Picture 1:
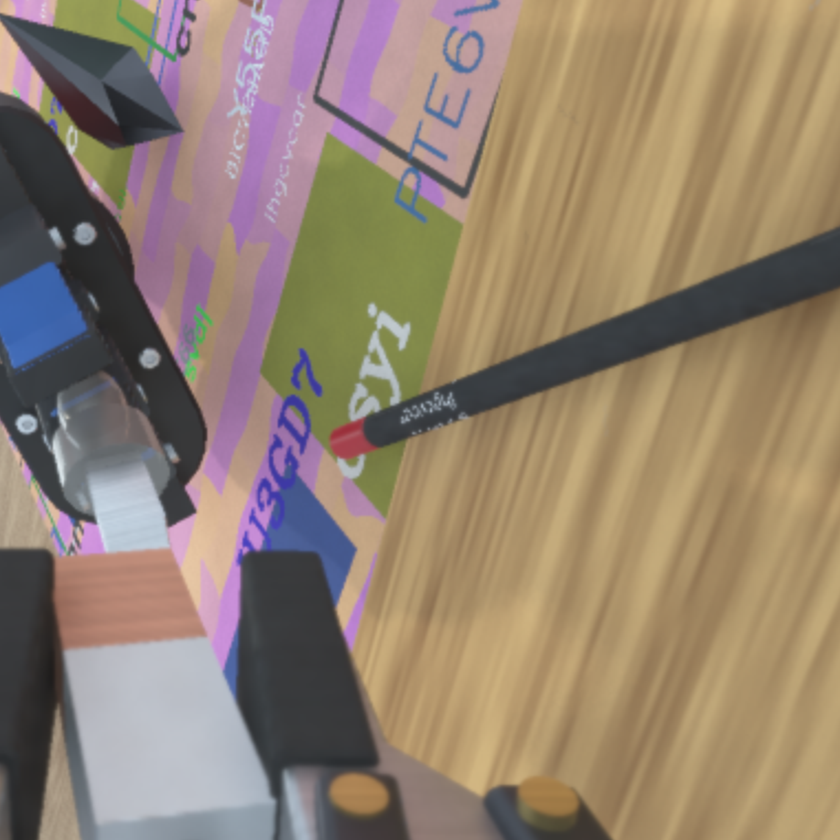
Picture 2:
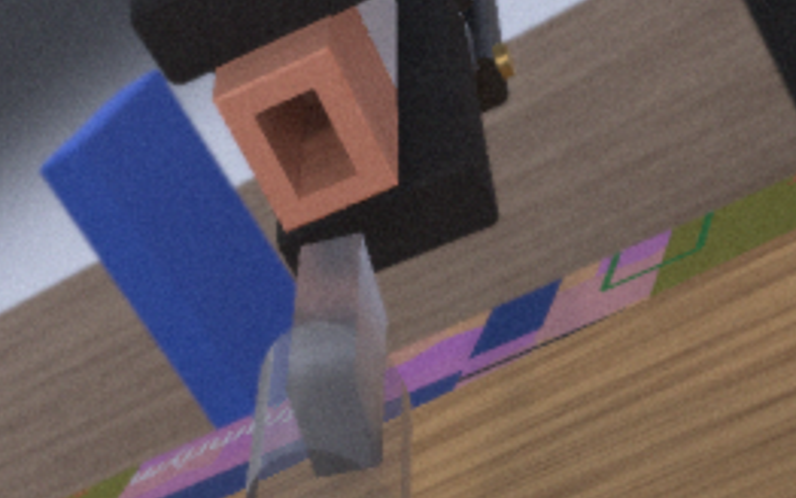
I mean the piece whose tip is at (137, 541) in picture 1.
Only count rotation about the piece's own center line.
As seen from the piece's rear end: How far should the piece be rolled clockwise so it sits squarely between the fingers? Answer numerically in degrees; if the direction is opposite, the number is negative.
16

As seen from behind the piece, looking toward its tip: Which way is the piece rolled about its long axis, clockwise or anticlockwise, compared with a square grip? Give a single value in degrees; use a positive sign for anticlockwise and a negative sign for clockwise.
16

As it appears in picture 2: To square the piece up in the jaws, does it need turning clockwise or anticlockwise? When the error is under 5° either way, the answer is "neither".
clockwise

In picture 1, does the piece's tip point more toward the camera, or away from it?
toward

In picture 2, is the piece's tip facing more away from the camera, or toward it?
away

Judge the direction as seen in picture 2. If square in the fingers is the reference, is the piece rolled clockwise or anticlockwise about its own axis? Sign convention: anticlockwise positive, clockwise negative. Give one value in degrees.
16
